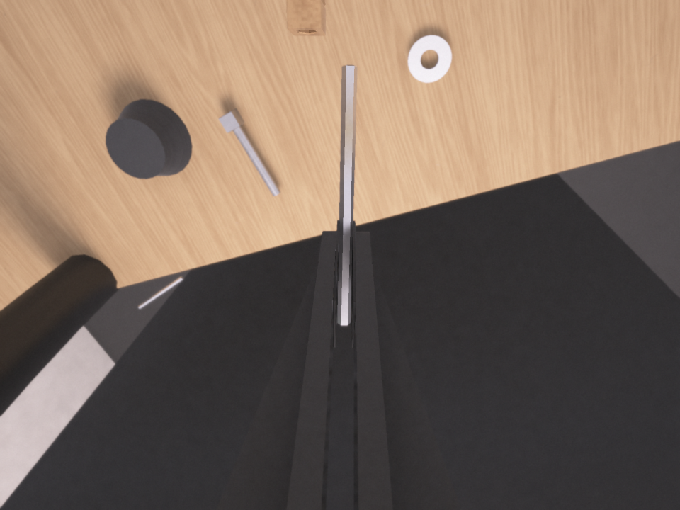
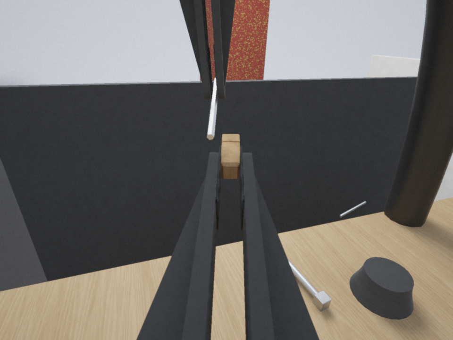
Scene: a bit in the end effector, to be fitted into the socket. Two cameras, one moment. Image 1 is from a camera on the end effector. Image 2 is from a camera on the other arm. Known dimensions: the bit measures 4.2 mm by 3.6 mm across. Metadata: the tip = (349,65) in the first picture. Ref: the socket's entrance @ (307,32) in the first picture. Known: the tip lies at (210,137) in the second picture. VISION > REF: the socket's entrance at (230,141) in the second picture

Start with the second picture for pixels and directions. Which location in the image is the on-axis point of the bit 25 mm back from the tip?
(212,113)

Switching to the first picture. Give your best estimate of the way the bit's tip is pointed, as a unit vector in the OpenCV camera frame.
[0.02, -0.96, -0.28]

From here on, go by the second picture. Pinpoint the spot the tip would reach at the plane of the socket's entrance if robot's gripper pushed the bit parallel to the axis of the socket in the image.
(209,145)

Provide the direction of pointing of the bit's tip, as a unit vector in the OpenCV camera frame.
[-0.02, 0.66, -0.75]

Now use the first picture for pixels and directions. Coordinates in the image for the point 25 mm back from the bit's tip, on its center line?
(347,162)

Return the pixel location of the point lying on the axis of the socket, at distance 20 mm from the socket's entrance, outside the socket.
(307,114)

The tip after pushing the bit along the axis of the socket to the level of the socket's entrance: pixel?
(350,33)

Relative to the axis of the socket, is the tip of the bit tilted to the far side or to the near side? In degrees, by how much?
1.5° to the far side

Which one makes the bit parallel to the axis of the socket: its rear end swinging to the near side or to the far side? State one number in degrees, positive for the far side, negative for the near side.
1.5

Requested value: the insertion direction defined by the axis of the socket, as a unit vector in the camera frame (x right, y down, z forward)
[0.02, -0.95, -0.31]

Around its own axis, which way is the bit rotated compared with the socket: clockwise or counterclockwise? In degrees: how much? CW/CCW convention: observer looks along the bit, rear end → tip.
Can't tell exactly from this view: probably between 4.0° counterclockwise and 34.0° counterclockwise. A closer look or another angle would help.

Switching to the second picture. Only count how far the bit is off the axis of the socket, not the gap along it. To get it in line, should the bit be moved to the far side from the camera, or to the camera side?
To the camera side, 3 mm.

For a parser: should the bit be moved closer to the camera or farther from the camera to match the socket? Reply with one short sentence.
It should be moved closer to the camera.
